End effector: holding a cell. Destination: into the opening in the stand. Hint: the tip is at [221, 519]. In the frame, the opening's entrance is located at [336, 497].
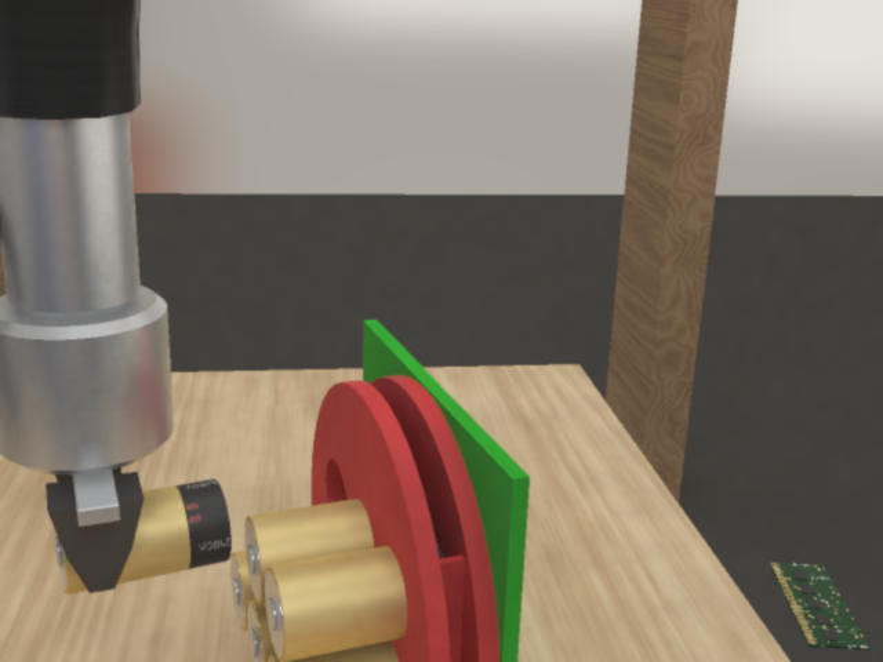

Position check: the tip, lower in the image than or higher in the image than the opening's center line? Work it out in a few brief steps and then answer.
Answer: Tip at [221, 519], opening at [336, 497]
Gap along the axis ≈ 50.4 mm
Pushed straight in, it lands at [343, 501]
Its miss has a component of 4.5 px down in the image
Scale that way ≈ 2.41 px/mm
Offset = 4.5 / 2.41 = 1.9 mm
Final answer: Lower
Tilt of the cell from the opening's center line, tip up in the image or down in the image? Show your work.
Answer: Tip at [221, 519]
50 mm back along its center line: [90, 544]
If it were straight, that would be at [89, 539]
The difference has a component of 5.5 px down in the image
At about 2.67 px/mm, that's 5.5 / 2.67 = 2.1 mm
Its rear end leans asin(2.1 / 50) = 2° that way, so its tip points up in the image
Final answer: Up
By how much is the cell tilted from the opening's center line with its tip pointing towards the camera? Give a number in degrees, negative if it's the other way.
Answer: -4
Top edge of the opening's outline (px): [330, 458]
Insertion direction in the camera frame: [0.93, -0.09, 0.35]
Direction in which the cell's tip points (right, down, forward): [0.90, -0.12, 0.42]
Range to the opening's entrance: 45.8 cm
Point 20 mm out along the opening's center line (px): [289, 504]
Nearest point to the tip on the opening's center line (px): [216, 515]
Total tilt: 5 degrees
